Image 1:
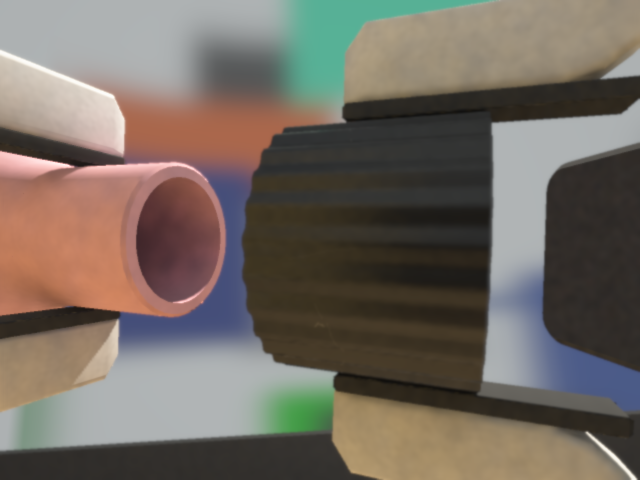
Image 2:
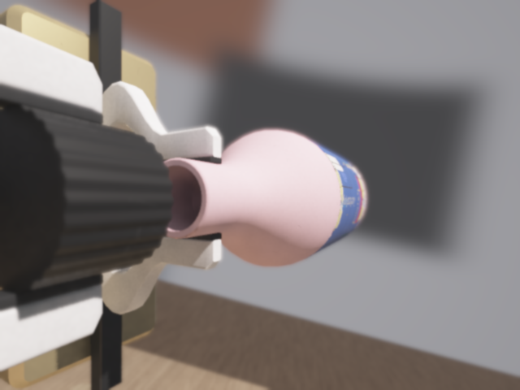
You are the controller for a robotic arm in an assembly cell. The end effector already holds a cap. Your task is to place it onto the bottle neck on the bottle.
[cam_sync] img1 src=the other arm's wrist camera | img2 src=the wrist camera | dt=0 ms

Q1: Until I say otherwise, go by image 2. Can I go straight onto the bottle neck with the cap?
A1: Yes. It's lined up and straight, so push it straight on.
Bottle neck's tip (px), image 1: (184, 240)
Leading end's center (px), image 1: (301, 246)
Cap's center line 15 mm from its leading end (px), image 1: (454, 251)
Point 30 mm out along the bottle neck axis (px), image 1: (461, 250)
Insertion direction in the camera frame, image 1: [-0.94, -0.04, 0.34]
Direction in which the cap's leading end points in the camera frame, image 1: [-0.94, -0.03, 0.33]
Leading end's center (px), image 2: (120, 199)
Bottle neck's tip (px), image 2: (174, 198)
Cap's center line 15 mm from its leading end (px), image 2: (26, 198)
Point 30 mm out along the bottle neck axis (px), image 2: (20, 197)
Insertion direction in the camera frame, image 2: [0.44, -0.01, 0.90]
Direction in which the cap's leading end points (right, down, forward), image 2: [0.44, -0.01, 0.90]
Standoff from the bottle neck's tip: 14 mm
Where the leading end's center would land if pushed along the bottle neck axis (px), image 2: (176, 199)
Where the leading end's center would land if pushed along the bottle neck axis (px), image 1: (186, 242)
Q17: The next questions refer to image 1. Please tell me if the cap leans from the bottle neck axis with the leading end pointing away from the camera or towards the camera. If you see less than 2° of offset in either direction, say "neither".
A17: neither
